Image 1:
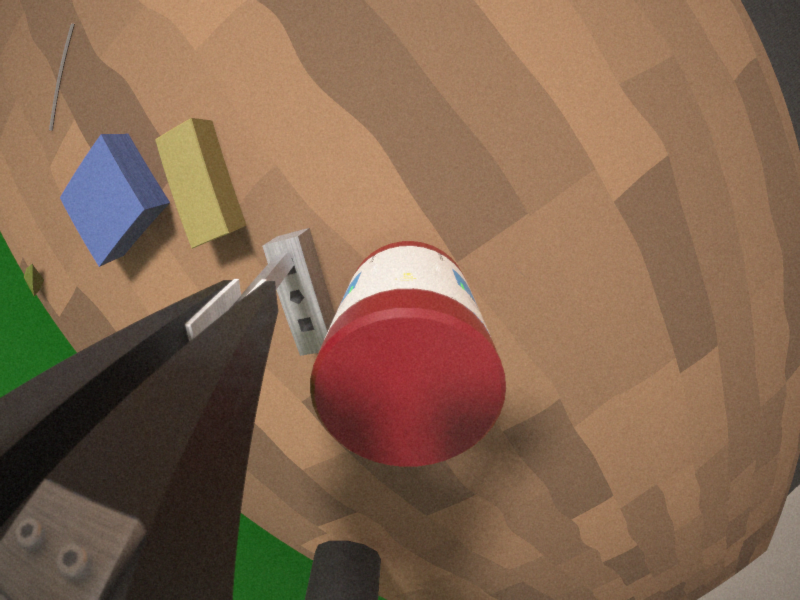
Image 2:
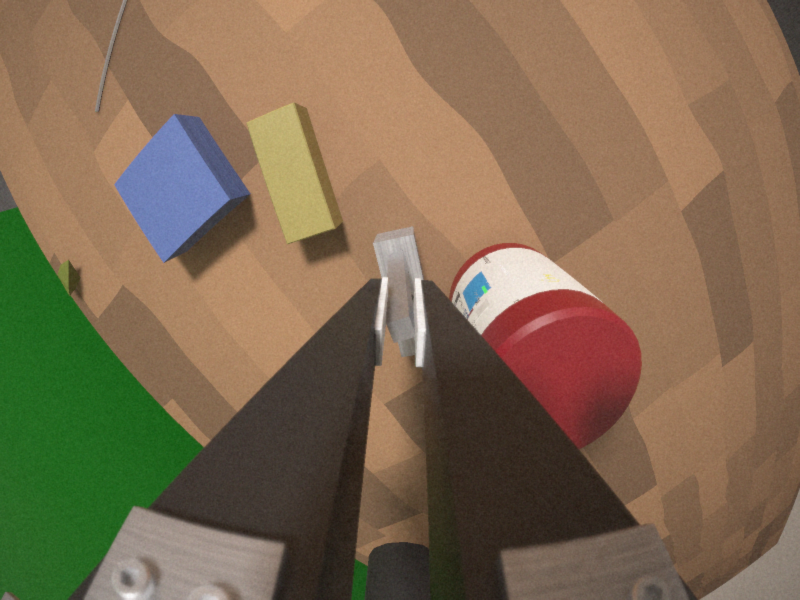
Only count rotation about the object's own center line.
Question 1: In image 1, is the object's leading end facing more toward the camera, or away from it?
away

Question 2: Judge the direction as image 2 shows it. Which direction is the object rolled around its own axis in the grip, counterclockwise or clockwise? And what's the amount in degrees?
counterclockwise, 20.4°
